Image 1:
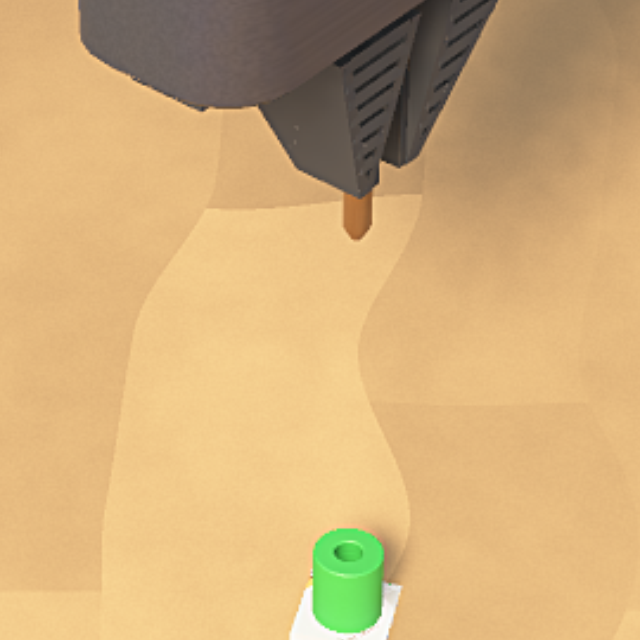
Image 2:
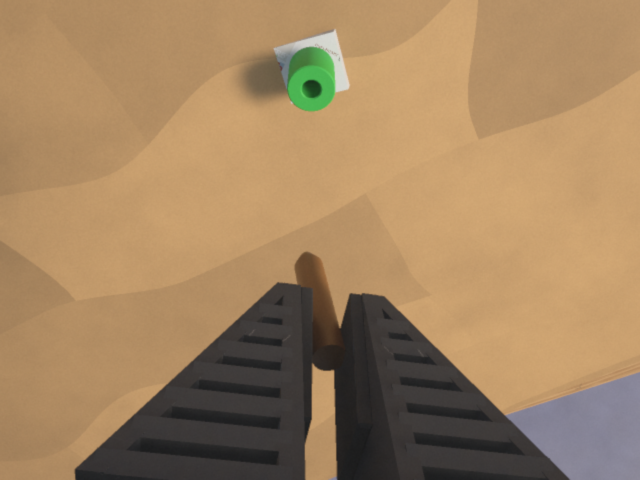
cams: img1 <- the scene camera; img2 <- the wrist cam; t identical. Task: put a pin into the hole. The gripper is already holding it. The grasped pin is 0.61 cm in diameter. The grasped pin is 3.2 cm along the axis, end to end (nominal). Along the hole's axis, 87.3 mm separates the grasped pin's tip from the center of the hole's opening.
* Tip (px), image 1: (356, 235)
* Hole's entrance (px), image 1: (348, 551)
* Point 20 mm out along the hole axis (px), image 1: (350, 483)
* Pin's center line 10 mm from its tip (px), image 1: (357, 201)
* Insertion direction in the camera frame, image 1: [0.01, 0.84, 0.54]
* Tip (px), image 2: (306, 257)
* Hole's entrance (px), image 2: (311, 89)
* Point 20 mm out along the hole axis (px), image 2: (310, 116)
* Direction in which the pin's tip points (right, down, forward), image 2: [-0.14, -0.53, 0.84]
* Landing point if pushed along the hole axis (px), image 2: (310, 91)
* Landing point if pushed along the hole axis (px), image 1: (346, 548)
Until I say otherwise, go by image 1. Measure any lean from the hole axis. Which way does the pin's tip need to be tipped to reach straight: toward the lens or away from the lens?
Toward the lens, by 9°.
